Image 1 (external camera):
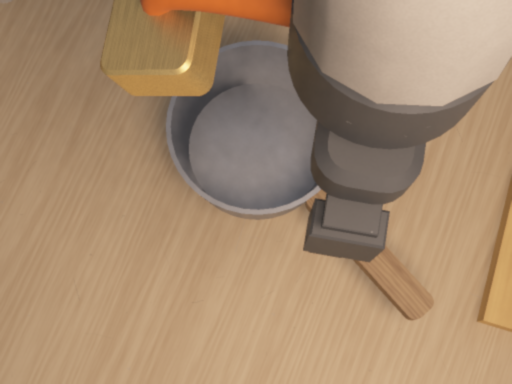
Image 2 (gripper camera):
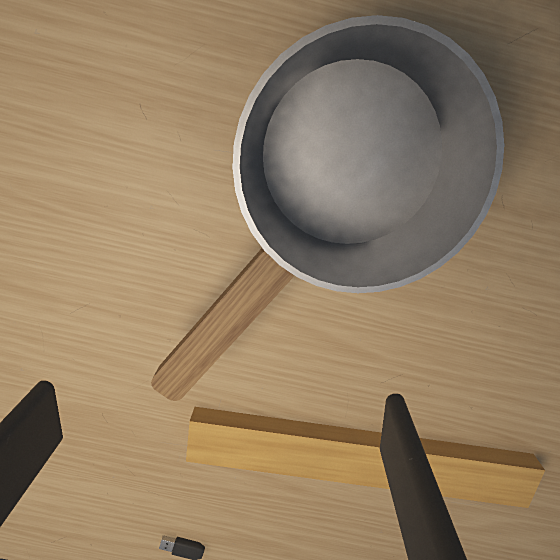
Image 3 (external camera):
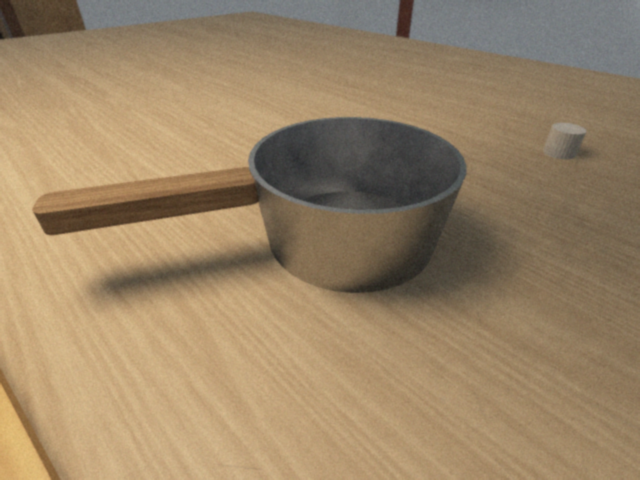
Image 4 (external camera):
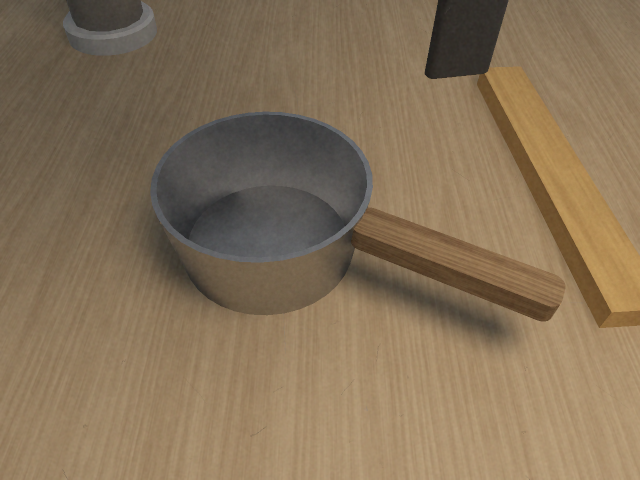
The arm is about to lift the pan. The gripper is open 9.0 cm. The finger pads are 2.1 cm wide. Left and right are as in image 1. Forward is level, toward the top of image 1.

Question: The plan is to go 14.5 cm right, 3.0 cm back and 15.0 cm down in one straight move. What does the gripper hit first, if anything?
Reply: Nothing
